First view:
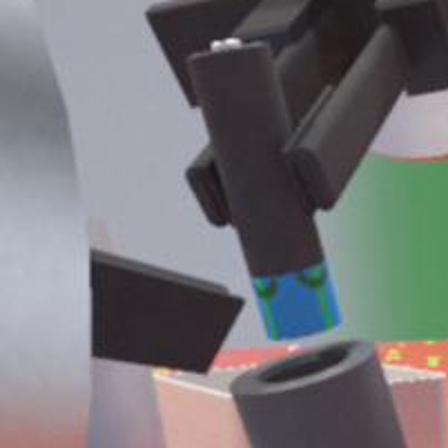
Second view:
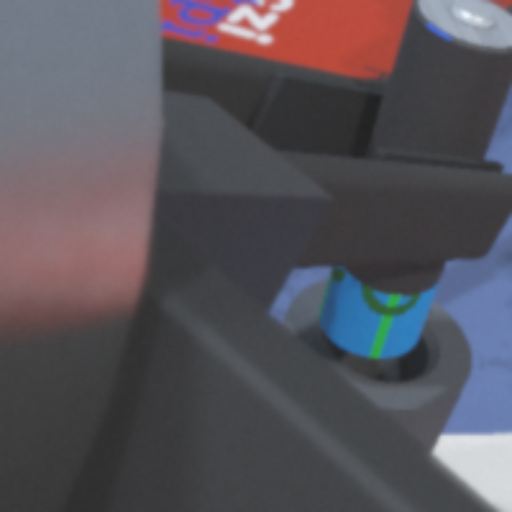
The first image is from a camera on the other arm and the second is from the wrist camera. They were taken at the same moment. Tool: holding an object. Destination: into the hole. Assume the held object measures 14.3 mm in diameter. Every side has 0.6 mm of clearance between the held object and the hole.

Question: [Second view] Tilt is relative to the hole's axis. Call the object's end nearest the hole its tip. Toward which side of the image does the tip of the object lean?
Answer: Right
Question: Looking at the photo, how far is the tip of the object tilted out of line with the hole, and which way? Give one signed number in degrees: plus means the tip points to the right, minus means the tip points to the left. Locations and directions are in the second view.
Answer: 2.8°
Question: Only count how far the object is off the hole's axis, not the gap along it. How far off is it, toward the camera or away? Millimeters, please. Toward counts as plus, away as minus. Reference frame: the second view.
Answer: +4 mm
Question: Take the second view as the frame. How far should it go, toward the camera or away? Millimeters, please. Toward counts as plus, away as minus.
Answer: -4 mm
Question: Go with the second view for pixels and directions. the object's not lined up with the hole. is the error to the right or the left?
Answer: to the left
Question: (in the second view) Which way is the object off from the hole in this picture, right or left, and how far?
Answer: Left, 2 mm
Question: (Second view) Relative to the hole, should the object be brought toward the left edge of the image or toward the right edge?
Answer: It should be brought toward the right edge.
